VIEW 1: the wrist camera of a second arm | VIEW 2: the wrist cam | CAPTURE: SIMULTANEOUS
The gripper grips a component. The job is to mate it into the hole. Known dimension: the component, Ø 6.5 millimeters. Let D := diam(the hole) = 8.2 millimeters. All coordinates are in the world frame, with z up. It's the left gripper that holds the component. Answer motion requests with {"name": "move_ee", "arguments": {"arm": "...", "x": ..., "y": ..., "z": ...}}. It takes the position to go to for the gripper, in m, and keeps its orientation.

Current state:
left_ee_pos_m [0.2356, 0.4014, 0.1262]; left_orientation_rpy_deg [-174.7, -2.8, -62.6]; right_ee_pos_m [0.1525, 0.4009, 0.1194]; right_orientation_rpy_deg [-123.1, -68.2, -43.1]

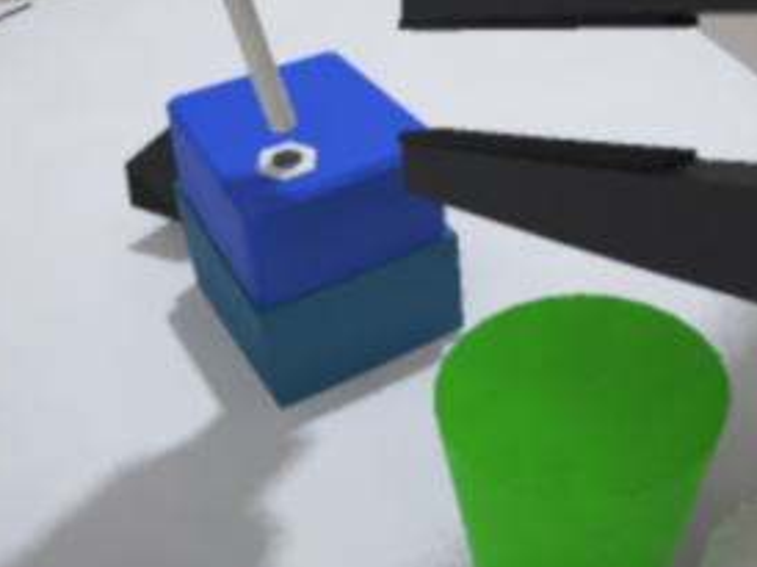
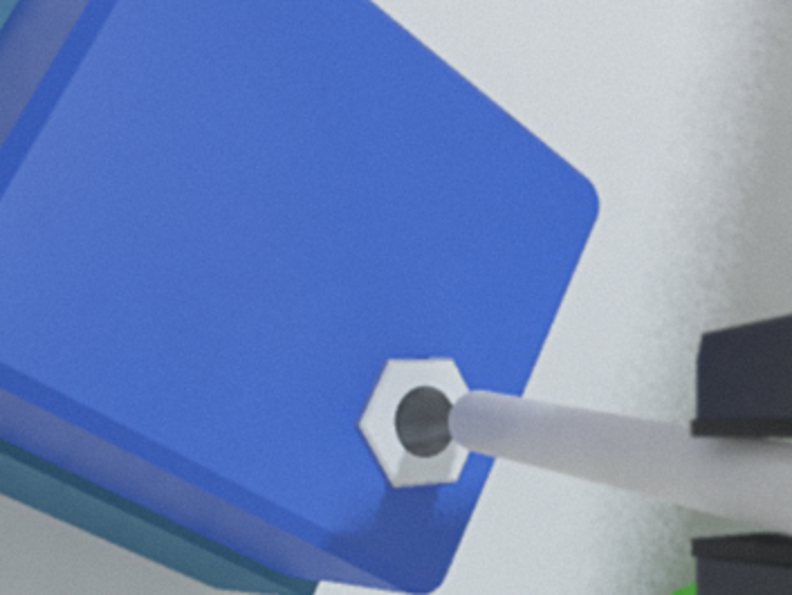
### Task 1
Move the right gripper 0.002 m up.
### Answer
{"name": "move_ee", "arguments": {"arm": "right", "x": 0.1525, "y": 0.4009, "z": 0.1214}}
